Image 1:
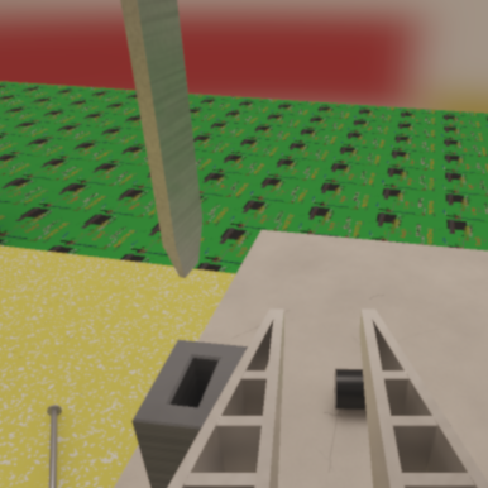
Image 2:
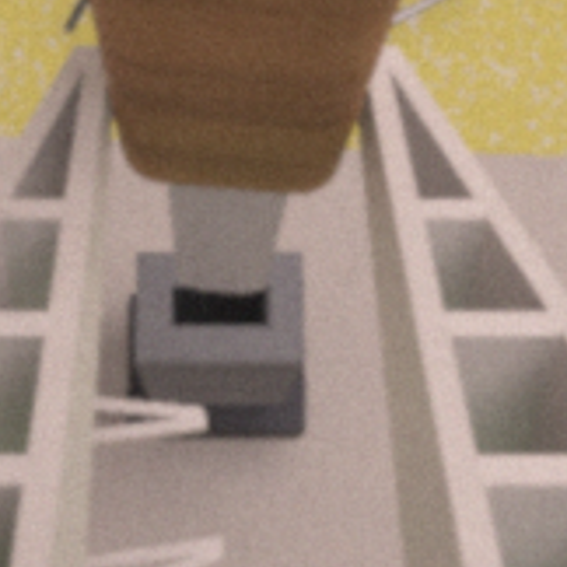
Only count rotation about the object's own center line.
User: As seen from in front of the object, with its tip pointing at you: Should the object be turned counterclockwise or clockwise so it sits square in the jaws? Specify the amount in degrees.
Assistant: 5° clockwise

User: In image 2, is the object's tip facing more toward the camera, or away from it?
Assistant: Away
